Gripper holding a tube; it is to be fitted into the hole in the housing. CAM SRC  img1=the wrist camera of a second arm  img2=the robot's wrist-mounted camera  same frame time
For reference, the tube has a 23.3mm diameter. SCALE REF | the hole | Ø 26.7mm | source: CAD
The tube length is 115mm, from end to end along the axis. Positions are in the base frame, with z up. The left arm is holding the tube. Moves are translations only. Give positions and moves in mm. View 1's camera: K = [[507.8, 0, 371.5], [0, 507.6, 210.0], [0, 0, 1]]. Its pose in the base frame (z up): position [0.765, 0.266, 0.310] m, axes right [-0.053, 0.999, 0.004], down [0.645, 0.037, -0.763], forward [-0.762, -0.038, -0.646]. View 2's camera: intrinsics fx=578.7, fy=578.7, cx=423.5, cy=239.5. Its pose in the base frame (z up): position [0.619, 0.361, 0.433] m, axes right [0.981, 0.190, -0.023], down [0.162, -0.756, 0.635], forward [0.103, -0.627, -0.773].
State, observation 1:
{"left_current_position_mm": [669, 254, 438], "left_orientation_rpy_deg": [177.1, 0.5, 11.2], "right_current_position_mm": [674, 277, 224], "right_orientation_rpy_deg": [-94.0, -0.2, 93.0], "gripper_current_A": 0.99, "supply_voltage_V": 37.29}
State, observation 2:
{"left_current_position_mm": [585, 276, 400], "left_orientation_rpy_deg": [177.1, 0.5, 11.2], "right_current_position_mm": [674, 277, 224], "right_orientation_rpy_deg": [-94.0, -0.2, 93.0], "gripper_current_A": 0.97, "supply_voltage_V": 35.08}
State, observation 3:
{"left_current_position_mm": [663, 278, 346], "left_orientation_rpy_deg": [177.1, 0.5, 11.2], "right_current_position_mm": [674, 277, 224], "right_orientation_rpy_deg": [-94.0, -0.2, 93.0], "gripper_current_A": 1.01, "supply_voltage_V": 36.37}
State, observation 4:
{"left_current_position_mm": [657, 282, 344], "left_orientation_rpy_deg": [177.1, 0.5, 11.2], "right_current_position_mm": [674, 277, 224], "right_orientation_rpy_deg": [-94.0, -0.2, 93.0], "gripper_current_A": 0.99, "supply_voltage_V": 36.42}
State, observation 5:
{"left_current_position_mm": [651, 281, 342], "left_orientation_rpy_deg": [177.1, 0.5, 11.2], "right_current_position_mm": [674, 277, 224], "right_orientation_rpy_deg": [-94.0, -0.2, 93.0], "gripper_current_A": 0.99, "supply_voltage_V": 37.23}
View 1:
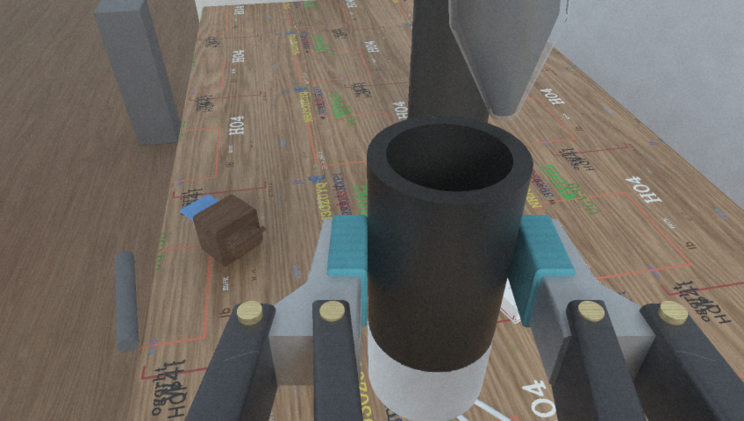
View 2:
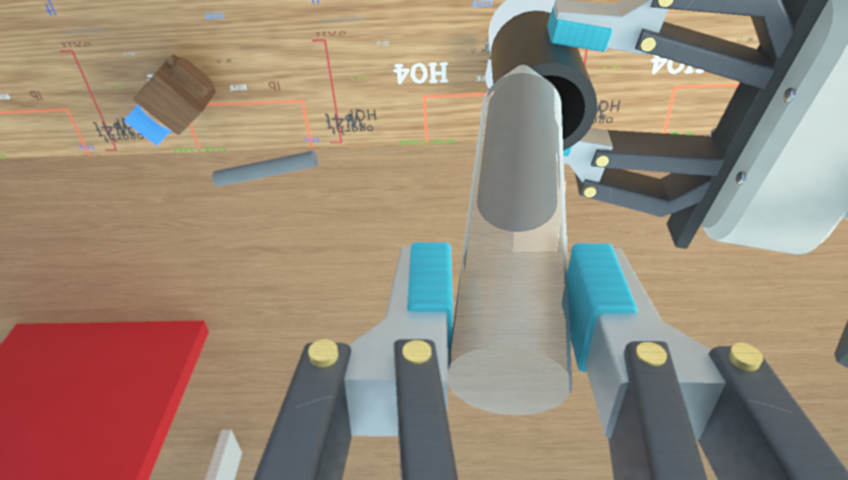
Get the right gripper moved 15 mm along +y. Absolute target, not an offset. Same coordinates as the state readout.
[674, 292, 224]
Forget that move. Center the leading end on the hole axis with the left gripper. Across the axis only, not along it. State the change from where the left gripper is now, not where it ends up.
[12, -13, 0]
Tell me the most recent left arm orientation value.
[177.1, 0.5, 11.2]
